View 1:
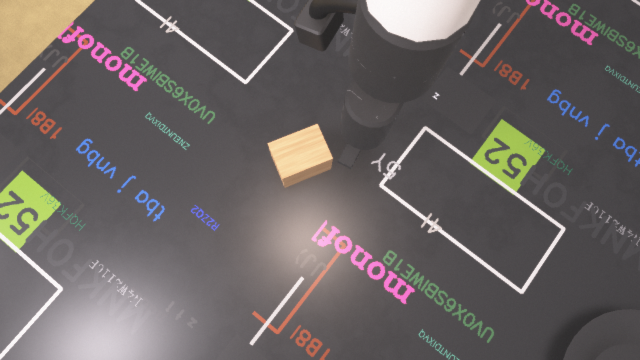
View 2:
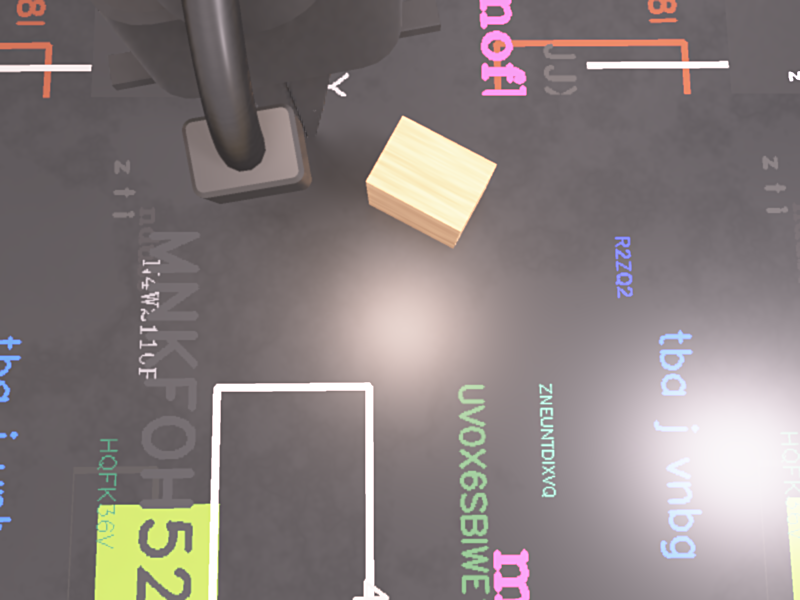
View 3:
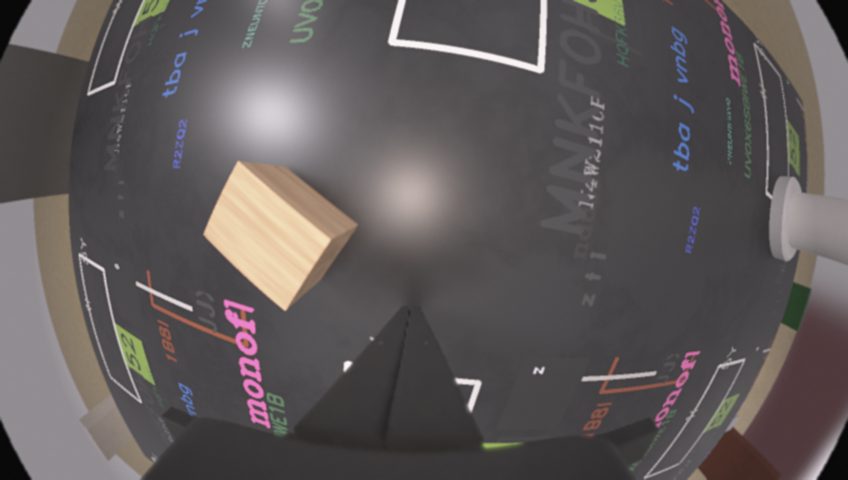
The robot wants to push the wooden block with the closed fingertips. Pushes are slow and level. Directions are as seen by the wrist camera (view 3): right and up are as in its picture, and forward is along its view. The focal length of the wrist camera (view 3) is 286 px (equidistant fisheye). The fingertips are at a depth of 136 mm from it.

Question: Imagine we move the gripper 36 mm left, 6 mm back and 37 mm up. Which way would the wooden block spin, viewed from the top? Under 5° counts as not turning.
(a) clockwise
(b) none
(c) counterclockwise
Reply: c

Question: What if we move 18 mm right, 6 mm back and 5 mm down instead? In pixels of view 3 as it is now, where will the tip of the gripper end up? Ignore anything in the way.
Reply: (448, 327)

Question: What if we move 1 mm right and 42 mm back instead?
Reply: (407, 347)
